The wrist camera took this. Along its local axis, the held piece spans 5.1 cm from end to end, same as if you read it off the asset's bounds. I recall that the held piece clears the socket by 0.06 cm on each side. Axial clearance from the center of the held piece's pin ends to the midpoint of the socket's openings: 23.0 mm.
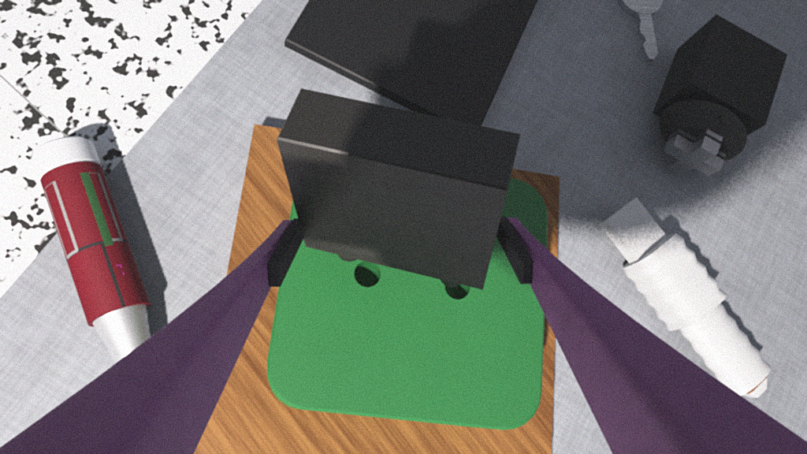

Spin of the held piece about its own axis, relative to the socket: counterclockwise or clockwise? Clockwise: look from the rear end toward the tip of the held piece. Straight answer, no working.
Clockwise

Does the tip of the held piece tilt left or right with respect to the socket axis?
Right

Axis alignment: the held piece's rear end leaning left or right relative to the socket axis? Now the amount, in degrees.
11° left

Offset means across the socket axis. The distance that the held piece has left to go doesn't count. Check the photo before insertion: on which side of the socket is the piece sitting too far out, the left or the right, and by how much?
The left, 8.1 mm

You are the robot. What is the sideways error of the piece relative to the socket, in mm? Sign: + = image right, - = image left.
-8.1 mm

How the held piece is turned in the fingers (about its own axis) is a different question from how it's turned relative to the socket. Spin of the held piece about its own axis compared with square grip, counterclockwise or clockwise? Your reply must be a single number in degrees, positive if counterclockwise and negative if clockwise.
-16

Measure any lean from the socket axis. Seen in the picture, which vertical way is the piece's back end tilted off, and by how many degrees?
Up, 15°

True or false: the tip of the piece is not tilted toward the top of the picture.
True

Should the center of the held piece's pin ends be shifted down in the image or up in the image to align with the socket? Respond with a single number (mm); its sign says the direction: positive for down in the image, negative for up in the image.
-0.5
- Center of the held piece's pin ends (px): (400, 263)
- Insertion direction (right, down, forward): [-0.20, 0.27, 0.94]
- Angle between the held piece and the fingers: 47°
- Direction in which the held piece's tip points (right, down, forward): [0.00, 0.51, 0.86]
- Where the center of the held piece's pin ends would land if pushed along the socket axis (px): (385, 280)
